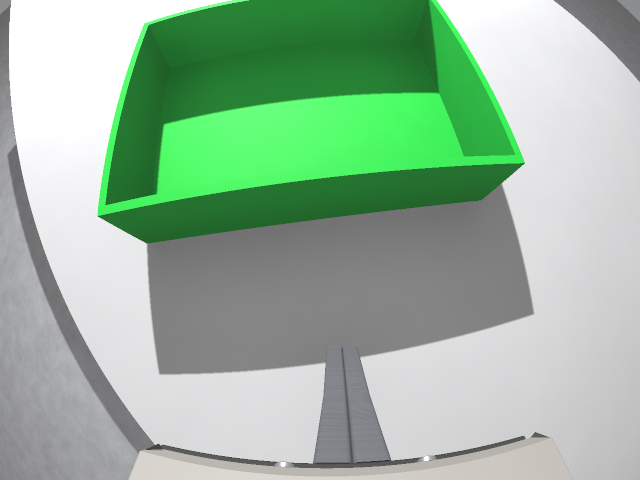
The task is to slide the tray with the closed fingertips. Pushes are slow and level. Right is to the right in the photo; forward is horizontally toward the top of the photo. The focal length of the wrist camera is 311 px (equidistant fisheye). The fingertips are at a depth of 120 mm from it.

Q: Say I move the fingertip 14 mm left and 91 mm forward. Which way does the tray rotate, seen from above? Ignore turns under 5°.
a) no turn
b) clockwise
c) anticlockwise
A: a
